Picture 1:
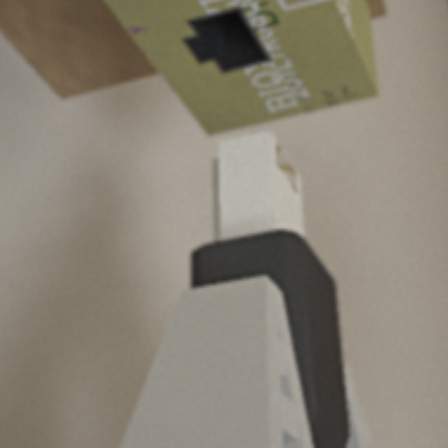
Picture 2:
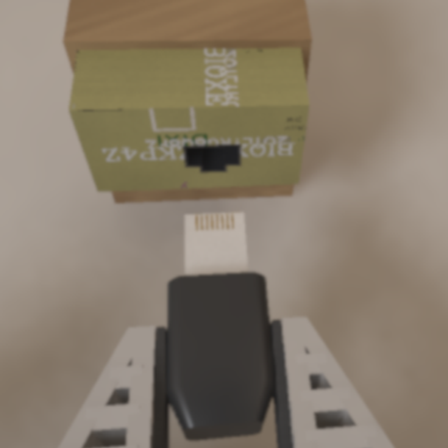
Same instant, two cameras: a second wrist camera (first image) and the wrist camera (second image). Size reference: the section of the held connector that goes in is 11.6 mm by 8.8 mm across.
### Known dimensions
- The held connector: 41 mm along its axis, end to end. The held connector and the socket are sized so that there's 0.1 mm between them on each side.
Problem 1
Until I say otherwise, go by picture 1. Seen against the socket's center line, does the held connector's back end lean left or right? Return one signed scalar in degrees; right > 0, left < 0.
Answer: 0
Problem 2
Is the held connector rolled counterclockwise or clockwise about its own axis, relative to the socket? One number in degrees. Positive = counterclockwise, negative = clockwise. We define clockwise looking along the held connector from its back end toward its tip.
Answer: -1
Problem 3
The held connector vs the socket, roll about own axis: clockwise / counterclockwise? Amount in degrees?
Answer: clockwise, 1 degree
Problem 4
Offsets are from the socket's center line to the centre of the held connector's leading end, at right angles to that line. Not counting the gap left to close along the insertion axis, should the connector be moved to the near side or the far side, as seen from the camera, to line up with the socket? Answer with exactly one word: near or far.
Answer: far
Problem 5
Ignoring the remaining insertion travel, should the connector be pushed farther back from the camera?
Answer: Yes.
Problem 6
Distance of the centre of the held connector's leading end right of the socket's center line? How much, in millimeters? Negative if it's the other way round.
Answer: +3.7
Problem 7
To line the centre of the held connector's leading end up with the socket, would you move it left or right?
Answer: left
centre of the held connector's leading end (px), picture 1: (260, 157)
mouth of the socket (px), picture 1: (230, 41)
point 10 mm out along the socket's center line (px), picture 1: (230, 99)
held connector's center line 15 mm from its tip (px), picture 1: (265, 266)
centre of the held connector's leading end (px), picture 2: (214, 221)
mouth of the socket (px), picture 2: (212, 155)
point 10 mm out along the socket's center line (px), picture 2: (214, 192)
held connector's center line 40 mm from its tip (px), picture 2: (223, 426)
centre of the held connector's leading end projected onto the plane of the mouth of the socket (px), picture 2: (212, 144)
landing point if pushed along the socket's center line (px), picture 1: (257, 34)
